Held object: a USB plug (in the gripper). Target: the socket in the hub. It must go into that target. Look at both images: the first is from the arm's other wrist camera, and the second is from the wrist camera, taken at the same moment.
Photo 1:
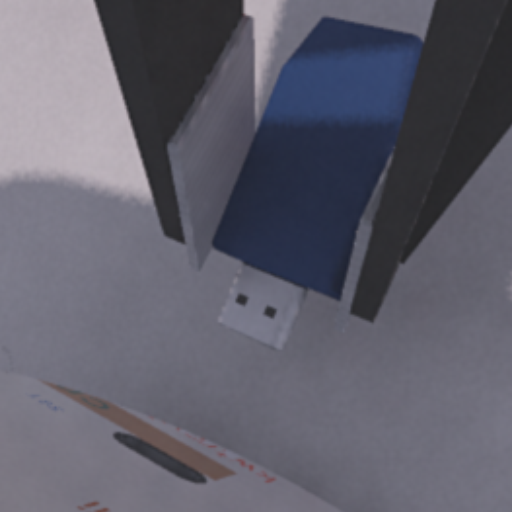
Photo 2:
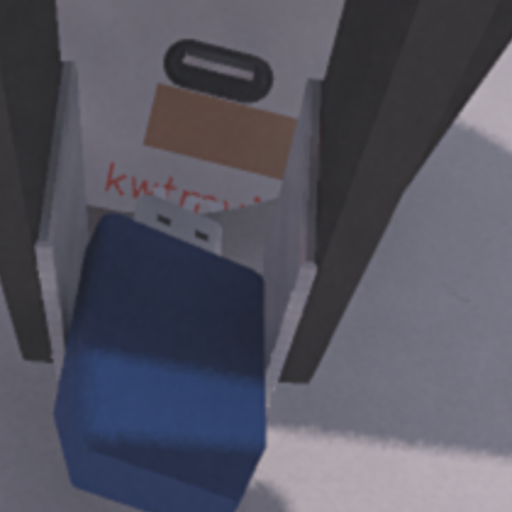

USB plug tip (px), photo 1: [249, 337]
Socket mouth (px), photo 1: [159, 457]
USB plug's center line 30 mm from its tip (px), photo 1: [363, 60]
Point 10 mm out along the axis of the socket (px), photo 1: [201, 364]
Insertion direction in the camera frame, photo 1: [-0.42, 0.90, 0.11]
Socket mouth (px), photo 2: [218, 71]
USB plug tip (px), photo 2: [178, 217]
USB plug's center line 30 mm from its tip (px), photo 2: [157, 464]
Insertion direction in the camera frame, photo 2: [0.13, -0.73, 0.67]
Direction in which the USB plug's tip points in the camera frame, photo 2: [0.09, -0.74, 0.67]
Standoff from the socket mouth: 13.6 mm
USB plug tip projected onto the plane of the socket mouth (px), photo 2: [190, 140]
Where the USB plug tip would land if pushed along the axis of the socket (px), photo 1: [195, 454]

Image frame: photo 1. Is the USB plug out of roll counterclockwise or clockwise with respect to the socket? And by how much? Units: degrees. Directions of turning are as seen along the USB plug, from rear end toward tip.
Clockwise, 11°

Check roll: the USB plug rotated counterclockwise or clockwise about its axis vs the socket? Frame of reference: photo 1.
Clockwise

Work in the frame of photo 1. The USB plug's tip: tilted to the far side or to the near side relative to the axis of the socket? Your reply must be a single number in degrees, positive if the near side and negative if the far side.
+1

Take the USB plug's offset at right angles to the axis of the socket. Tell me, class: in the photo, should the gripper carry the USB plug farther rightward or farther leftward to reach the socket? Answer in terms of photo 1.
It should carry it farther leftward.

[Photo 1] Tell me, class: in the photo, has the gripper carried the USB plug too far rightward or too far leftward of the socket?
It has carried it too far rightward.

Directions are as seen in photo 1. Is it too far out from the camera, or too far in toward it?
Too far out from the camera, 6.7 mm.

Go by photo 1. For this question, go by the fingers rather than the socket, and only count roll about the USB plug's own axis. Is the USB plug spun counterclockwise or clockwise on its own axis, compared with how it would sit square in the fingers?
Clockwise

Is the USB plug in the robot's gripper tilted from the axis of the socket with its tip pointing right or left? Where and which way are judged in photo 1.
Right

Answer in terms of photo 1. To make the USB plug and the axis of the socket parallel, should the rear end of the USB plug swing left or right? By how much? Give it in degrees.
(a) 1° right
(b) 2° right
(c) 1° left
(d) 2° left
b

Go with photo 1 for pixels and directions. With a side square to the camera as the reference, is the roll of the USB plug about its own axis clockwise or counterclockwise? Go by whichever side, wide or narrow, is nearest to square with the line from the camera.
Clockwise

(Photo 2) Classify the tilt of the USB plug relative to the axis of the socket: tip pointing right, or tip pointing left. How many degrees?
Left, 2°

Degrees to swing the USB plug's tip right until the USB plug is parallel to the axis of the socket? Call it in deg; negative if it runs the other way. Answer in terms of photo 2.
+2

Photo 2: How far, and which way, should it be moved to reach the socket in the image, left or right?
1.7 mm right

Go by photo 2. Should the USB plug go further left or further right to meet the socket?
right
